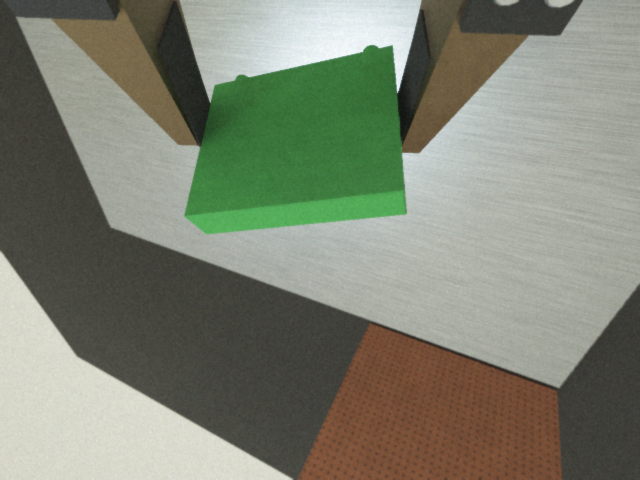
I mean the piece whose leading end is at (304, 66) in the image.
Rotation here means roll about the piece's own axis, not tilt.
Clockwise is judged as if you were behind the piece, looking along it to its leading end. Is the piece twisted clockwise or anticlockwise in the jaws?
Anticlockwise
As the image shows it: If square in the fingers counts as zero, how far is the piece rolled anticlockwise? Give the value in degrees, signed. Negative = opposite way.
+17
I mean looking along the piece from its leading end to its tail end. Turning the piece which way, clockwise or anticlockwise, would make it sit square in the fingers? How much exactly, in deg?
17° anticlockwise
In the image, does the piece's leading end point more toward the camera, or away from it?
Away
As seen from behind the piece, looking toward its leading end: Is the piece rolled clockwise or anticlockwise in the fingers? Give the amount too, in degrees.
17° anticlockwise
